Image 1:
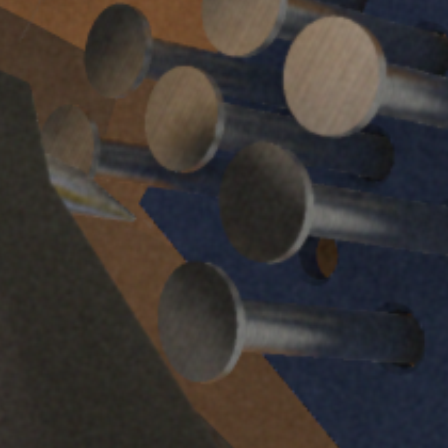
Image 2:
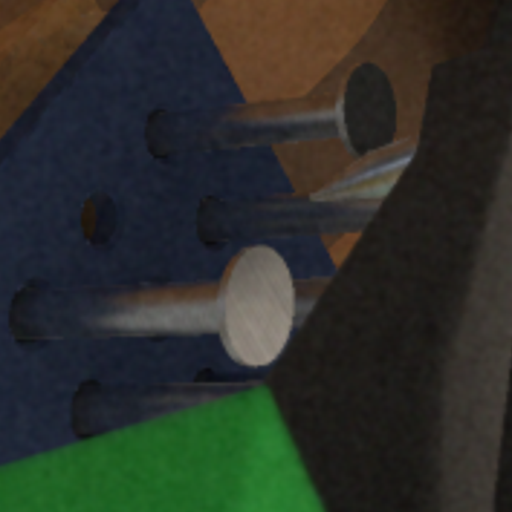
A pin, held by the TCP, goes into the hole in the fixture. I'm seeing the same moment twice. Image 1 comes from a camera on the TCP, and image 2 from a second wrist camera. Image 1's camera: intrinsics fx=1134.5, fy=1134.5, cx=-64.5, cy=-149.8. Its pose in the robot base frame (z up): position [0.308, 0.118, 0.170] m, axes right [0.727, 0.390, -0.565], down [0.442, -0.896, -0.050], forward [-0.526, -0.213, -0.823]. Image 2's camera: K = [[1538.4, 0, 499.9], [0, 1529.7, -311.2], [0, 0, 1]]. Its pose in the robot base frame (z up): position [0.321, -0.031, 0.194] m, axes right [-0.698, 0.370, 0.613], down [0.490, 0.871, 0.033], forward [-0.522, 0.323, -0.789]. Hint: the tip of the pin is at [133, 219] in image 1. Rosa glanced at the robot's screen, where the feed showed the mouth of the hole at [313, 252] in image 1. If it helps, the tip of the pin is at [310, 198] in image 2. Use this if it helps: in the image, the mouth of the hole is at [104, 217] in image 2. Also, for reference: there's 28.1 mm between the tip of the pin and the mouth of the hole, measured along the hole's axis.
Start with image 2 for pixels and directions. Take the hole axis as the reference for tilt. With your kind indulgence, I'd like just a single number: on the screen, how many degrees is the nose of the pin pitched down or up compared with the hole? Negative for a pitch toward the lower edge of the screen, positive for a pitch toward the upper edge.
-15°

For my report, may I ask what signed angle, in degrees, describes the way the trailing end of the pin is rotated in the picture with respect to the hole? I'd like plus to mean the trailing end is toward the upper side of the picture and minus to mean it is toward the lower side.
+15°

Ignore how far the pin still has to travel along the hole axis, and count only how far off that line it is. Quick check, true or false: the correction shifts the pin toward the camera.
True

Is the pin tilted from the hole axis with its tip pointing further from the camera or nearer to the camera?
nearer

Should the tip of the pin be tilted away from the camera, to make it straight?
Yes
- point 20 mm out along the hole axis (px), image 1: [191, 236]
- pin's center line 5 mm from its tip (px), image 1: [93, 200]
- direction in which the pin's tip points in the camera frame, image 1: [0.90, 0.43, 0.05]
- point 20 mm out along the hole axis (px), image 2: [243, 207]
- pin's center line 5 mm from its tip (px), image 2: [354, 182]
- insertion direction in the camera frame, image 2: [-0.87, 0.21, 0.44]
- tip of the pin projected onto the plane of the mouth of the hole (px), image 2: [111, 213]
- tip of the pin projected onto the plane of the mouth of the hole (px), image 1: [309, 243]

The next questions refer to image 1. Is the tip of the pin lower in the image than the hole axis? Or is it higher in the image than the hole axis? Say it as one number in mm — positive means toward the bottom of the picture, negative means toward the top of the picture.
-1.0
